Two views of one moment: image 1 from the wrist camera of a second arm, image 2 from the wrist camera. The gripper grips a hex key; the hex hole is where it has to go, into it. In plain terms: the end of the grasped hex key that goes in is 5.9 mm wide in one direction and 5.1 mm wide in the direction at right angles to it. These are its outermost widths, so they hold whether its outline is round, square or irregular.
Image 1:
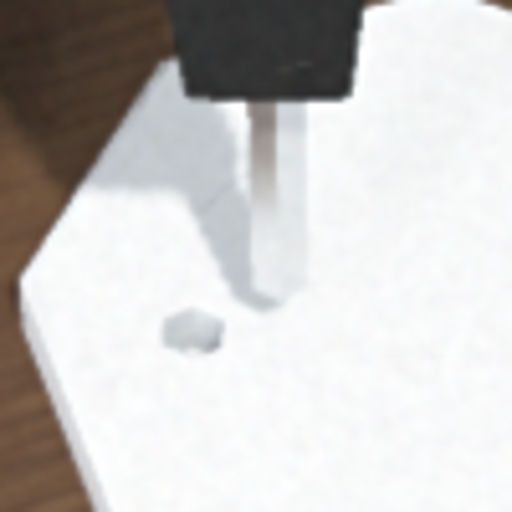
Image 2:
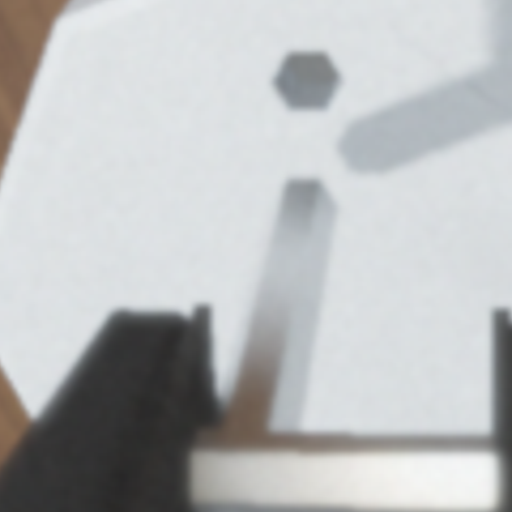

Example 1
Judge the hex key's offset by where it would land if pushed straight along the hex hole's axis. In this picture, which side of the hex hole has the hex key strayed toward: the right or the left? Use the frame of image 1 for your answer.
It has strayed toward the right.
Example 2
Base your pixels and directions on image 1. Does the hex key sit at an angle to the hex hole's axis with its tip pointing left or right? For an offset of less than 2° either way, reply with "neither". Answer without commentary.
right
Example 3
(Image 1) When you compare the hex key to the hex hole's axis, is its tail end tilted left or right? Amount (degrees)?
3° left
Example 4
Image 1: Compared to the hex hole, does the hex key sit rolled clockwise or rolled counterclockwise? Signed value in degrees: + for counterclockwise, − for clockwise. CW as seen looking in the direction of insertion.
0
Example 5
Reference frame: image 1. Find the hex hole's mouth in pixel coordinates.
[193, 329]
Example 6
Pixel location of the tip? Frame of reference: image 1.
[281, 278]
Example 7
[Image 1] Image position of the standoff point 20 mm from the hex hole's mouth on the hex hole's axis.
[196, 189]
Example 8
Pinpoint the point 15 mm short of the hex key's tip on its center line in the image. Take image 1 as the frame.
[278, 168]
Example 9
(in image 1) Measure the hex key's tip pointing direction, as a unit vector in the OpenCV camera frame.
[0.00, 0.74, 0.68]
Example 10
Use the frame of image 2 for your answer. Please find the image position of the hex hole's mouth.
[308, 82]
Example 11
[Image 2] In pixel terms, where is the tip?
[304, 204]
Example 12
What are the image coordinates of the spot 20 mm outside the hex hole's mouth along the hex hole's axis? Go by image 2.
[282, 180]
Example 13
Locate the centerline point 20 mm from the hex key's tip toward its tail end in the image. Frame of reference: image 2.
[281, 309]
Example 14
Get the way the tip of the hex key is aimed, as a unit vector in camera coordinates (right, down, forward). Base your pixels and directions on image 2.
[0.00, -0.21, 0.98]
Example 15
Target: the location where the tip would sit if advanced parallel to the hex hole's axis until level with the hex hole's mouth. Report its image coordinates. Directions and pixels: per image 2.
[313, 165]
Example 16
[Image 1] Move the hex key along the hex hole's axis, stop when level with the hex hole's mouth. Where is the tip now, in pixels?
[279, 331]
